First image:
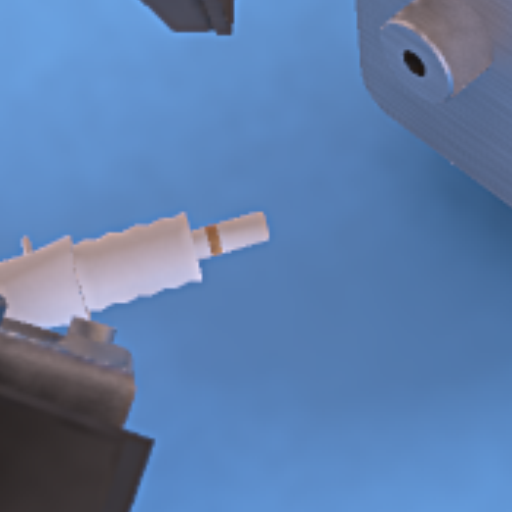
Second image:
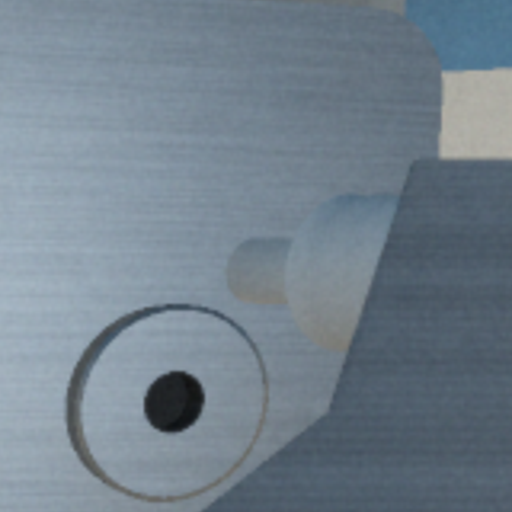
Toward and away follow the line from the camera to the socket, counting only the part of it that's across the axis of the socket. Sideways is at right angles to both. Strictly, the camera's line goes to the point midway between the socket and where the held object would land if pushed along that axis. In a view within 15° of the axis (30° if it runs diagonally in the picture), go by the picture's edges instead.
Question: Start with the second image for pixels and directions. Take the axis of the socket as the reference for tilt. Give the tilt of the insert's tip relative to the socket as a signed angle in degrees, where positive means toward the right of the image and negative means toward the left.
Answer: -27°

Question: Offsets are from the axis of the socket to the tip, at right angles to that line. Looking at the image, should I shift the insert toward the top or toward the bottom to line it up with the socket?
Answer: Shift it toward the bottom of the image.

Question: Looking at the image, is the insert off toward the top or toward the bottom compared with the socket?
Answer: It's off toward the top of the image.
